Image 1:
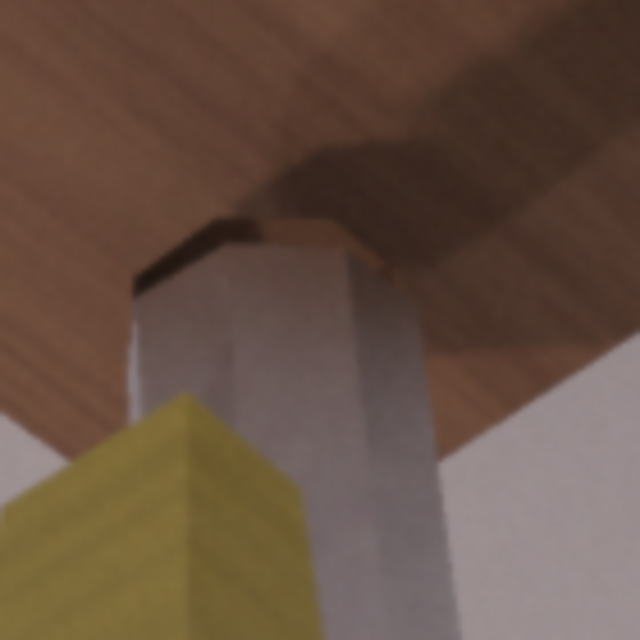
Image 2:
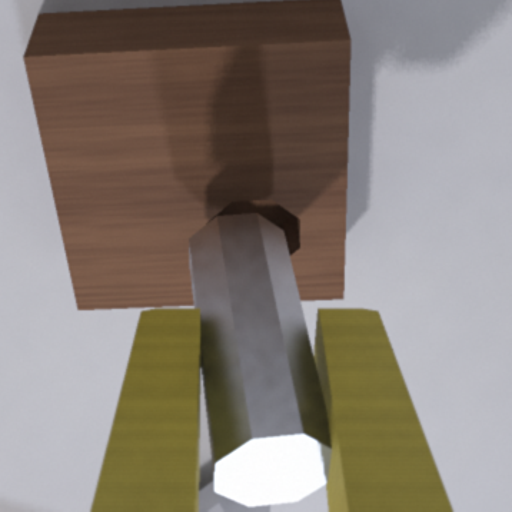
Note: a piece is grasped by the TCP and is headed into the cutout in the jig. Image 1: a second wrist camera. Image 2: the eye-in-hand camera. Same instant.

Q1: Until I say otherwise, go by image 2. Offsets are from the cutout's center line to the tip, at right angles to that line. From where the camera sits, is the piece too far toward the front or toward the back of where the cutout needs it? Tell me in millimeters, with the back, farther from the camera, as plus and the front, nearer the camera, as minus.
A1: -2 mm

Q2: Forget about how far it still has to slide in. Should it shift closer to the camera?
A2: No

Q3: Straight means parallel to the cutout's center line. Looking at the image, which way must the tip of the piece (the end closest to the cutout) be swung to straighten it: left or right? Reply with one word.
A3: right

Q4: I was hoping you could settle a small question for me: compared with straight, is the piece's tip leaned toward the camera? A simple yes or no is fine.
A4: Yes

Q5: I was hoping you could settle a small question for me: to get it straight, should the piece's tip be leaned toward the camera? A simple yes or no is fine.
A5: No

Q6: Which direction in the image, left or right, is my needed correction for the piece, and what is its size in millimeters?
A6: Right, 2 mm

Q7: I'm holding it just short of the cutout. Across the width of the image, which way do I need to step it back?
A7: To the right.

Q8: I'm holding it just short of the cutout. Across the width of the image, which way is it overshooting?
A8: To the left.
